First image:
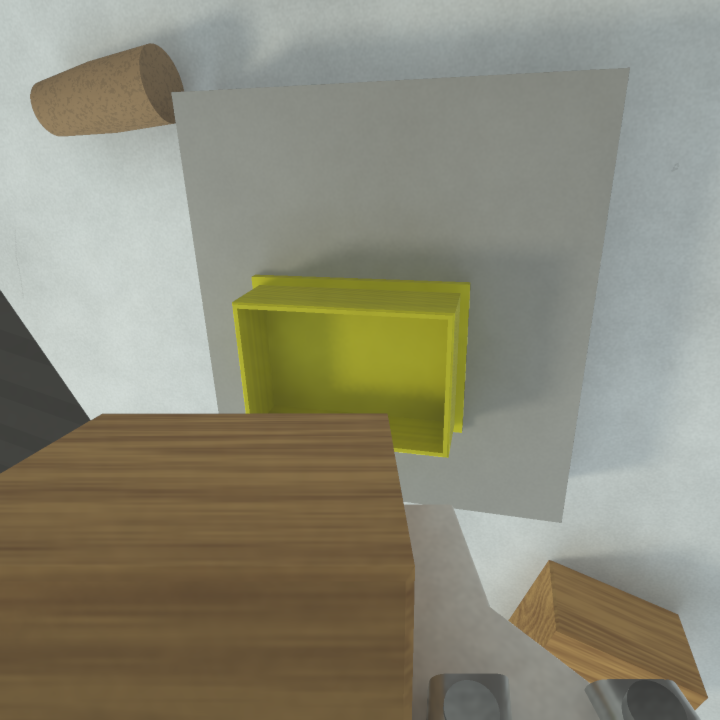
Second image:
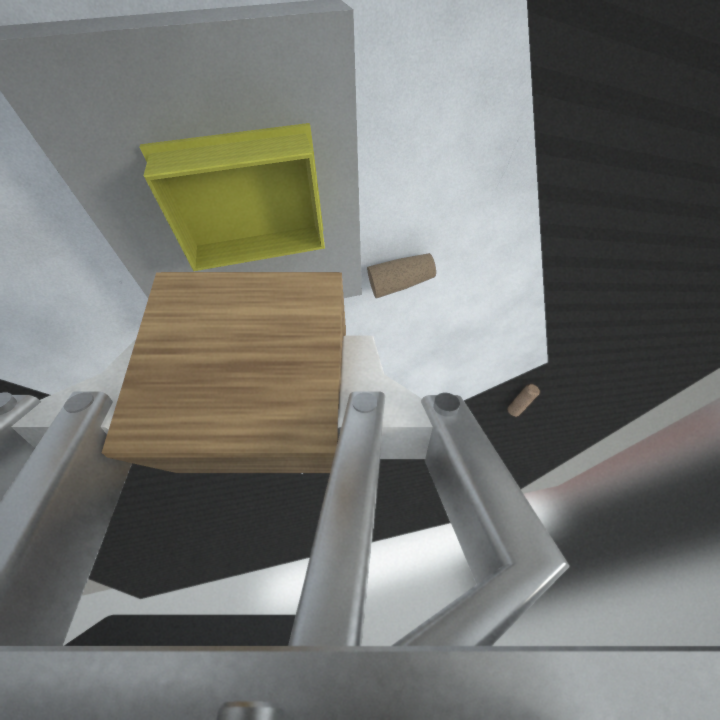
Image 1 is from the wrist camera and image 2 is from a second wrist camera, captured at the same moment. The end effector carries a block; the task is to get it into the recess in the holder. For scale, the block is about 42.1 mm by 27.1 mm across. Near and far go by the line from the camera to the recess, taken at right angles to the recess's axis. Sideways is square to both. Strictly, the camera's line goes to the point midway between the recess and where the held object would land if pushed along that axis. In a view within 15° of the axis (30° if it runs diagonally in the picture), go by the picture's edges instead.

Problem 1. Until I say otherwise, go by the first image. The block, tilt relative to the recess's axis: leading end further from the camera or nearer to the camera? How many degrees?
18° further
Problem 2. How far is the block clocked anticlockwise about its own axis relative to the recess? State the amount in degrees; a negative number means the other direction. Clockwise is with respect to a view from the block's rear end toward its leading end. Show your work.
Across its leading end, its midline runs from [117, 497] to [381, 497]
Matched to the recess, that would run from [117, 497] to [381, 497]
So it's rolled about 0°
Final answer: 0
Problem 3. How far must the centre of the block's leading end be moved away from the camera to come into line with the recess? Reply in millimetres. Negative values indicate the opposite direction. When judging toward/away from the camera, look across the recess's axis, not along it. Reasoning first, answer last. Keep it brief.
The first image: leading end at [249, 497], recess at [340, 381]
The second image: leading end at [264, 303], recess at [247, 218]
Let g be the gap along the axis, d the offset away from the first image's camera, and s the offset to the right in the first image
s ≈ -1.8 mm
In the first image it looks 22.5 mm out along the axis: 0.5 g + 0.87 d + 0.01 s = 22.5
In the second image it looks 20.8 mm out along the axis: 0.49 g - 0.81 d - 0.33 s = 20.8
Solving: g = 43.1 mm, d = 1.1 mm
Final answer: -1.1
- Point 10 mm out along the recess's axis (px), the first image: [327, 401]
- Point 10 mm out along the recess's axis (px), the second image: [249, 234]
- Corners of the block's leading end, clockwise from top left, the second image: [161, 272], [338, 272], [343, 327], [207, 327]
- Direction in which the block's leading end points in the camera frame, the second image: [0.00, -0.91, 0.41]
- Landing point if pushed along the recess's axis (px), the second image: [254, 216]
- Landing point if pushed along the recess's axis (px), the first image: [331, 380]
